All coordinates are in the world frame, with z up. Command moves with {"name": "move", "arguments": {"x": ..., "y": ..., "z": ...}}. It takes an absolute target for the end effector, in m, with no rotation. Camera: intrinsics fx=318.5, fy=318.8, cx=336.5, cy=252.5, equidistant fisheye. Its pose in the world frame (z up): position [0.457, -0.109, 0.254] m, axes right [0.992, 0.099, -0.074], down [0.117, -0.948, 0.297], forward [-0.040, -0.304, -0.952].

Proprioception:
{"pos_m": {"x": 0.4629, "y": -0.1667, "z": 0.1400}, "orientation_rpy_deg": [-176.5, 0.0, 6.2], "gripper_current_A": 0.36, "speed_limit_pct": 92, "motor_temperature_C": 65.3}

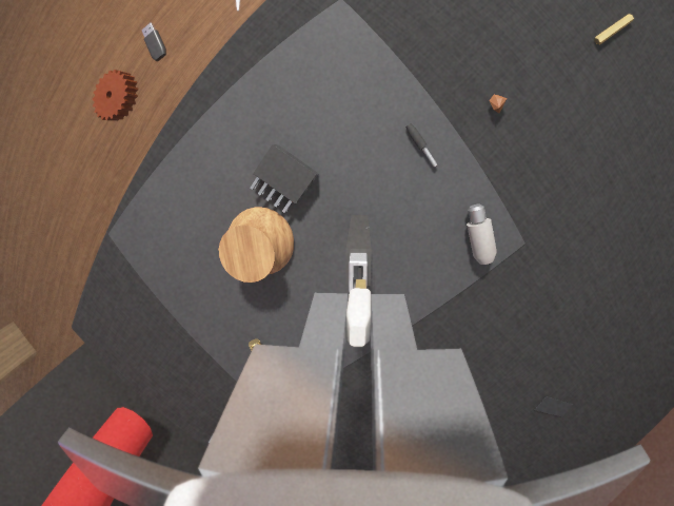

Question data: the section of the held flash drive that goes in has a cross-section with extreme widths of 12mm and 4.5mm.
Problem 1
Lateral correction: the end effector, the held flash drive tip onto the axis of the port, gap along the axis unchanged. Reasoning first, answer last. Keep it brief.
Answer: Now at {"x": 0.4629, "y": -0.1667, "z": 0.1400}
Move by {"x": -0.0017, "y": 0.0023, "z": 0.0000}
x: 0.4629 - 0.0017 = 0.4612
y: -0.1667 + 0.0023 = -0.1644
z: 0.1400 + 0.0000 = 0.1400
Answer: {"name": "move", "arguments": {"x": 0.4612, "y": -0.1644, "z": 0.1400}}
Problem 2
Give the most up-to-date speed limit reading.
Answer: 92%
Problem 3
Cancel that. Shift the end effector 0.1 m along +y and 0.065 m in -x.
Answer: {"name": "move", "arguments": {"x": 0.3979, "y": -0.0667, "z": 0.1400}}
